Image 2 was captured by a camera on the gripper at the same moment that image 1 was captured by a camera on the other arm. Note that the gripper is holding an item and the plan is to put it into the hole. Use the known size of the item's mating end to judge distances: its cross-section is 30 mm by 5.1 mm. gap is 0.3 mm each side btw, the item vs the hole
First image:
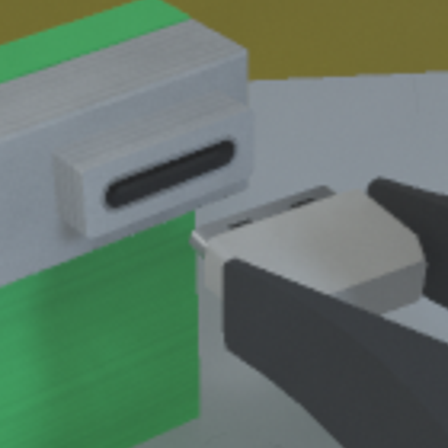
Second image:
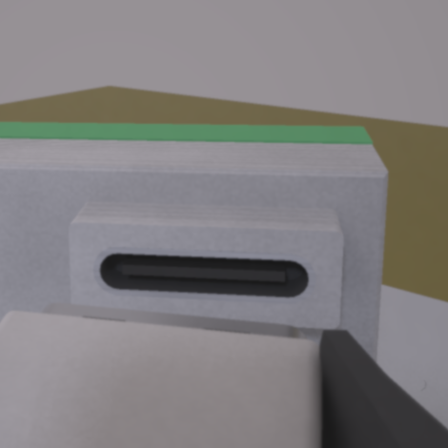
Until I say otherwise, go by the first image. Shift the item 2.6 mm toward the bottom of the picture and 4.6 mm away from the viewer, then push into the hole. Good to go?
Not yet. Swing the item's back end 6 degrees toward the top of the picture, pivoting on its leading end. Then make that move, and push it straight in.
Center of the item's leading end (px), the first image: (260, 216)
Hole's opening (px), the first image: (171, 173)
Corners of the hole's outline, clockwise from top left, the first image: (105, 185), (233, 136), (233, 162), (107, 211)
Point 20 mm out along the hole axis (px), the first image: (233, 215)
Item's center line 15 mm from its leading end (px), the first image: (308, 259)
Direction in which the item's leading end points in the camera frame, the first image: [-0.48, -0.58, 0.66]
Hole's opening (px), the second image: (201, 275)
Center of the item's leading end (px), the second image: (169, 332)
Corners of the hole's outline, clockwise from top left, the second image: (101, 252), (307, 260), (305, 298), (102, 288)
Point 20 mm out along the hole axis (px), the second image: (190, 334)
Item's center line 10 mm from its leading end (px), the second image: (151, 383)
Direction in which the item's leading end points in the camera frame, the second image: [0.24, -0.31, 0.92]
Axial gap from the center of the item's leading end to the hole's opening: 30.2 mm
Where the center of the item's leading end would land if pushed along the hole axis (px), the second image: (191, 241)
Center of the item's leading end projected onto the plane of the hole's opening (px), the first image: (164, 152)
